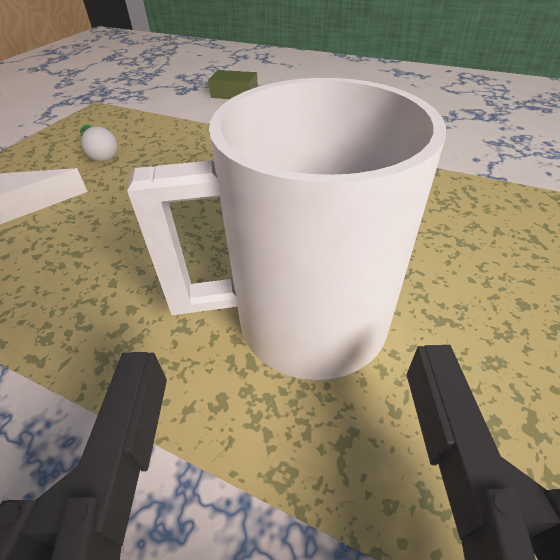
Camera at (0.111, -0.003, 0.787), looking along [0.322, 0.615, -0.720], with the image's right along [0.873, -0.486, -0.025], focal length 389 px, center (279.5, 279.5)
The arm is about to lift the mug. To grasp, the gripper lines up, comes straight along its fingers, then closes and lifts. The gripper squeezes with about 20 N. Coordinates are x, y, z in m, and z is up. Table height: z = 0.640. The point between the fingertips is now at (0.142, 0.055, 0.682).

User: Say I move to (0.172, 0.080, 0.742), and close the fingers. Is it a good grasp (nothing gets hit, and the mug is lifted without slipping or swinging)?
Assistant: No
